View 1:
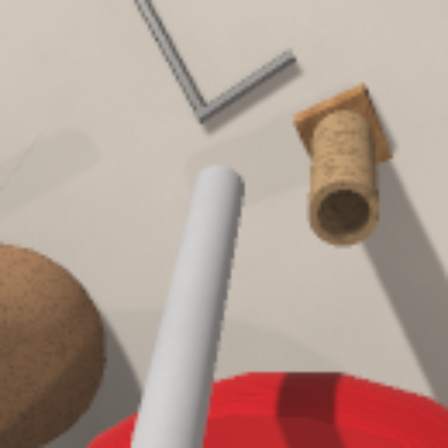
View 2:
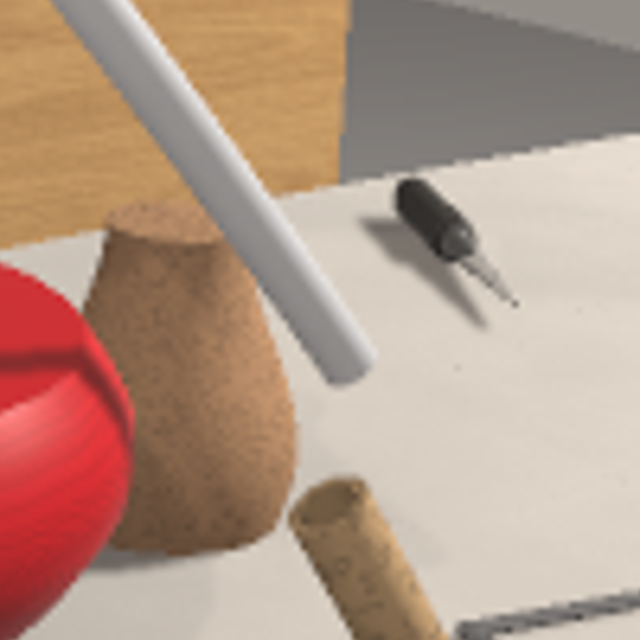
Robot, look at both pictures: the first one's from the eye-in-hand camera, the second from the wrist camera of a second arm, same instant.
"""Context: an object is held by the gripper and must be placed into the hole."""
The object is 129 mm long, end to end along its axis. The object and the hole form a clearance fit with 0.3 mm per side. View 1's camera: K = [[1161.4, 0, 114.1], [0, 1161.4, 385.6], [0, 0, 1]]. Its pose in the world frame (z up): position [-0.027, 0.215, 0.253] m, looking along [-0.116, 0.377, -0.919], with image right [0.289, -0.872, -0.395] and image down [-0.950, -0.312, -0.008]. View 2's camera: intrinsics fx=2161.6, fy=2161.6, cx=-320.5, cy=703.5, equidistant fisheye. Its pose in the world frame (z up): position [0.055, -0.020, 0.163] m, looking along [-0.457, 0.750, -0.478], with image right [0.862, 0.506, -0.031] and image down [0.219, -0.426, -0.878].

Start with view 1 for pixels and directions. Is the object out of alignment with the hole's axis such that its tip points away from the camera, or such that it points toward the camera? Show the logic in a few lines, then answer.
Tip at [219, 188]
50 mm back along its center line: [187, 343]
If it were straight, that would be at [188, 314]
The difference has a component of 29.3 px away from the camera
At about 6.15 px/mm, that's 29.3 / 6.15 = 4.8 mm
Its rear end leans asin(4.8 / 50) = 6° that way, so its tip points toward the camera
So: toward
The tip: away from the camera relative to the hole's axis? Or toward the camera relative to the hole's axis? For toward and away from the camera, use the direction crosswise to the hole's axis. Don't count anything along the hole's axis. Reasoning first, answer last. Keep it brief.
View 1: tip at [219, 188], hole at [343, 213]
View 2: tip at [352, 367], hole at [327, 505]
Let g be the gap along the axis, d the offset away from view 1's camera, and s the offset to the right in view 1
s ≈ -22.8 mm
In view 1 it looks -5.3 mm out along the axis: 0.37 g + 0.92 d + 0.13 s = -5.3
In view 2 it looks 16.3 mm out along the axis: 0.84 g + 0.2 d - 0.5 s = 16.3
Solving: g = 7.1 mm, d = -5.4 mm
So: toward
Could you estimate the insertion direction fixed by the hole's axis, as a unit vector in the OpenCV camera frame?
[0.16, -0.50, 0.85]
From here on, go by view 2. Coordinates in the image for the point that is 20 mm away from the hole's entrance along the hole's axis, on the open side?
[269, 401]
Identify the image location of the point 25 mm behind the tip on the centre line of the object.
[266, 243]
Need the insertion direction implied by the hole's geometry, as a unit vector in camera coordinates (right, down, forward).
[0.56, 0.69, 0.46]
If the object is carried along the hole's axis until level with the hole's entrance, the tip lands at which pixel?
[371, 403]
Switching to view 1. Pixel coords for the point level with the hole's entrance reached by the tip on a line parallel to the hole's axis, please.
[223, 174]
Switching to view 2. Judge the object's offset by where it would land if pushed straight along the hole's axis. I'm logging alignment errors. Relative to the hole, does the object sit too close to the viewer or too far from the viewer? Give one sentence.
It sits too far from the viewer.
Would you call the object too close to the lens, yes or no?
No
